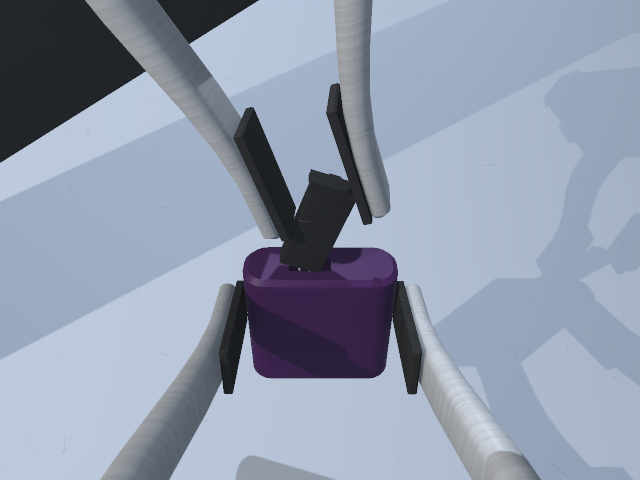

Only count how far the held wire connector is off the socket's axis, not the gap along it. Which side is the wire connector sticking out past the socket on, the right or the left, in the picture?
left

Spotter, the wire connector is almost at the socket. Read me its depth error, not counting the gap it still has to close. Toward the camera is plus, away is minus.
+1.5 mm

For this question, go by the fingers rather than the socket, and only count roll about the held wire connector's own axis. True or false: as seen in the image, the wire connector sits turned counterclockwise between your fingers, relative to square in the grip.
True

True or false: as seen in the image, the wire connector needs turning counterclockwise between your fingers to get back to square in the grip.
False

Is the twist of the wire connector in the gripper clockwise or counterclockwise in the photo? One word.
counterclockwise

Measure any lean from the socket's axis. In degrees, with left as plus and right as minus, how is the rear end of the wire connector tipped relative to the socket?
-21°

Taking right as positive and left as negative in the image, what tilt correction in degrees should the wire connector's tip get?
21°

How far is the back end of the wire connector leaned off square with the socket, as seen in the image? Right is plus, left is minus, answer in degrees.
21°
